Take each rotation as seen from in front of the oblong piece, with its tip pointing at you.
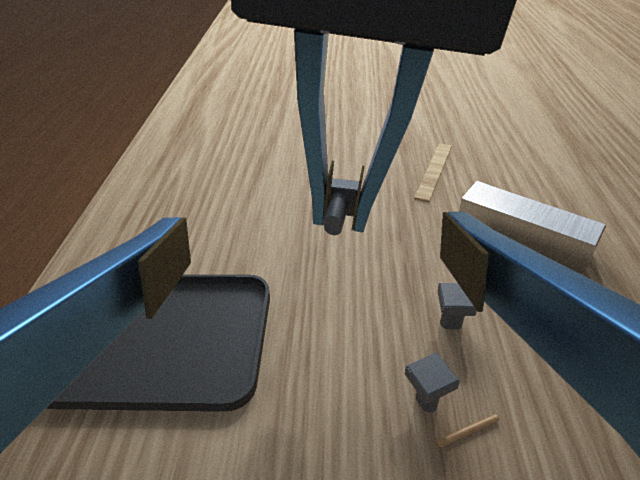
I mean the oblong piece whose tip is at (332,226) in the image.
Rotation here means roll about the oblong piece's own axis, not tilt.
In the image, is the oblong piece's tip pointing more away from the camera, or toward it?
toward
